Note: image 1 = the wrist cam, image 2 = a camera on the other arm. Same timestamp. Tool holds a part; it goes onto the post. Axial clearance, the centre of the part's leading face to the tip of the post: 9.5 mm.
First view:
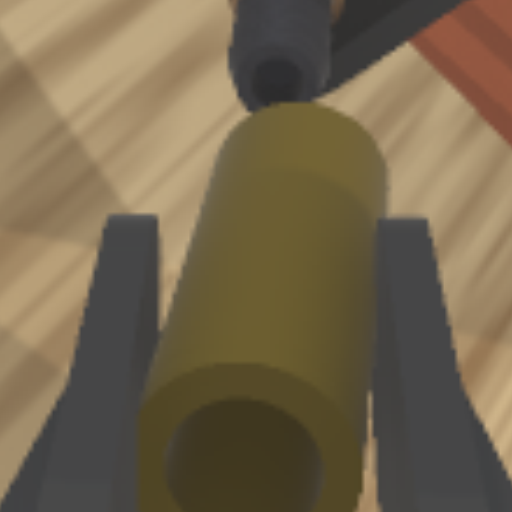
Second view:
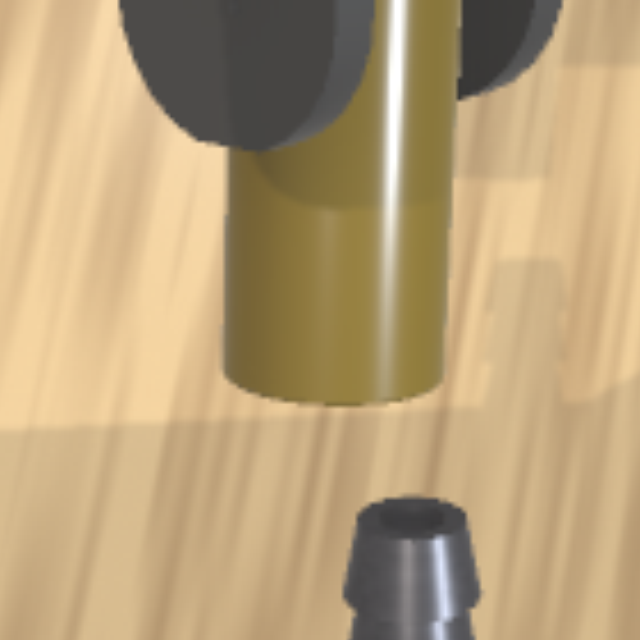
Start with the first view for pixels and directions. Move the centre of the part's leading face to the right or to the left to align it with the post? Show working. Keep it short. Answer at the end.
Leading end at (301, 182), post at (276, 83)
Gap along the axis ≈ 9.5 mm
Pushed straight on, it lands at (304, 133)
Its miss has a component of 31.2 px to the right
Scale that way ≈ 11.52 px/mm
Offset = 31.2 / 11.52 = 2.7 mm
So: left
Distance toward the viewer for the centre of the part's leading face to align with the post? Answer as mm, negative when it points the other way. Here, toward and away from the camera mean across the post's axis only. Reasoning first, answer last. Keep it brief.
The first view: leading end at (301, 182), post at (276, 83)
The second view: leading end at (333, 375), post at (412, 517)
Let g be the gap along the axis, d the offset away from the first view's camera, and s the offset to the right in the first view
s ≈ 2.7 mm
In the first view it looks 7.8 mm out along the axis: 0.39 g + 0.92 d - 0.02 s = 7.8
In the second view it looks 9.2 mm out along the axis: 0.92 g + 0.27 d - 0.29 s = 9.2
Solving: g = 9.5 mm, d = 4.5 mm
So: 4.5
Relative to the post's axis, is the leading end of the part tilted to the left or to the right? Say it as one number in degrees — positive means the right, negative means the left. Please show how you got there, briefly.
Leading end at (301, 182)
30 mm back along its center line: (260, 388)
If it were straight, that would be at (289, 388)
The difference has a component of 29.2 px to the left
At about 15.31 px/mm, that's 29.2 / 15.31 = 1.9 mm
Its rear end leans asin(1.9 / 30) = 4° that way, so its leading end points to the right
So: 4
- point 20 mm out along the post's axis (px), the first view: (266, 187)
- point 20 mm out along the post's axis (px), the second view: (412, 223)
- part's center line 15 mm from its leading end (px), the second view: (341, 147)
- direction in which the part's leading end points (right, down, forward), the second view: [-0.04, 0.98, 0.19]
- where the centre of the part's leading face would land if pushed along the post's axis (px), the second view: (334, 511)
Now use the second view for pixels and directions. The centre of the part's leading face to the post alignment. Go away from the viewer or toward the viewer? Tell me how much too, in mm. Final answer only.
toward, 1.2 mm
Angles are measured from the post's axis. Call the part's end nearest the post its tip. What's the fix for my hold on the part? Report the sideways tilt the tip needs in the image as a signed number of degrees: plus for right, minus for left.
2°
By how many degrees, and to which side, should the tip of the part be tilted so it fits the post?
2° to the right
